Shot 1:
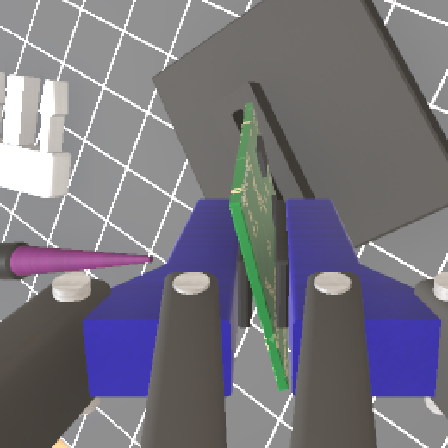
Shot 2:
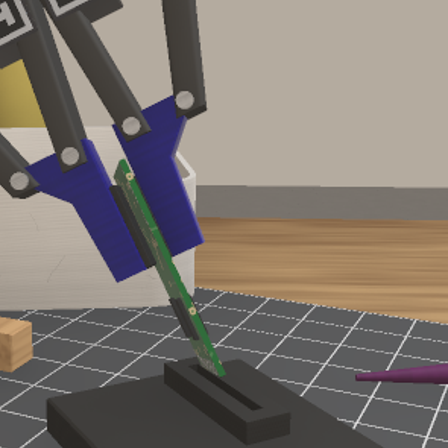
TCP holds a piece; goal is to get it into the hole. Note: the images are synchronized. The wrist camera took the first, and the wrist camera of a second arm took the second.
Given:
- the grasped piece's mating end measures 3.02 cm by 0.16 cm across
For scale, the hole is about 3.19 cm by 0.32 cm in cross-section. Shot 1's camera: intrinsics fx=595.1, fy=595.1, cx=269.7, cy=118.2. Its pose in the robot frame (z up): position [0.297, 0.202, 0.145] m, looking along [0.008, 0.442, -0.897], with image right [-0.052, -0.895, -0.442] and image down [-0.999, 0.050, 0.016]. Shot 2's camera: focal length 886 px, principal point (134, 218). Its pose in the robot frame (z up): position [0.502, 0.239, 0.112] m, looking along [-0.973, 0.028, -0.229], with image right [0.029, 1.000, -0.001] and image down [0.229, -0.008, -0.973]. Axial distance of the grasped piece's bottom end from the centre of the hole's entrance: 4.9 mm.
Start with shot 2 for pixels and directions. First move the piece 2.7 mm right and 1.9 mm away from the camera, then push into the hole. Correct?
Not yet. Swing the piece's back end 26° right and 13° toward the camera, pivoting on its tip. Turn it 19° counterclockwise, as seen from its back end. Then make that move, and guide it straight in.
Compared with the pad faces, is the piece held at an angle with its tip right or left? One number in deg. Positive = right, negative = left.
0
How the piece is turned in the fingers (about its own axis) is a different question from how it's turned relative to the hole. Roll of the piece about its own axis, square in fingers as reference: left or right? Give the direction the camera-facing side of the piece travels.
Right
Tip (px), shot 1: (264, 163)
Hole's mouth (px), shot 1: (263, 168)
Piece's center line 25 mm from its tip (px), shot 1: (263, 206)
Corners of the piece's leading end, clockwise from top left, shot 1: (246, 103), (252, 101), (281, 220), (275, 222)
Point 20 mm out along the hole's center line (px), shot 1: (221, 176)
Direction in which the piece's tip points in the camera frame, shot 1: [0.00, -0.26, 0.97]
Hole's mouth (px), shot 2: (223, 385)
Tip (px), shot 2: (213, 370)
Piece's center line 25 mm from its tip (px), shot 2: (172, 283)
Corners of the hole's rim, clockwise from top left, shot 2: (187, 365), (197, 363), (263, 408), (252, 410)
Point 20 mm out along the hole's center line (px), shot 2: (225, 313)
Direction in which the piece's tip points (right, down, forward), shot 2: [0.42, 0.90, -0.05]
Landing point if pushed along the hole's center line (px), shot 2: (213, 388)
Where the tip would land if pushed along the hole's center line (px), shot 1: (273, 162)
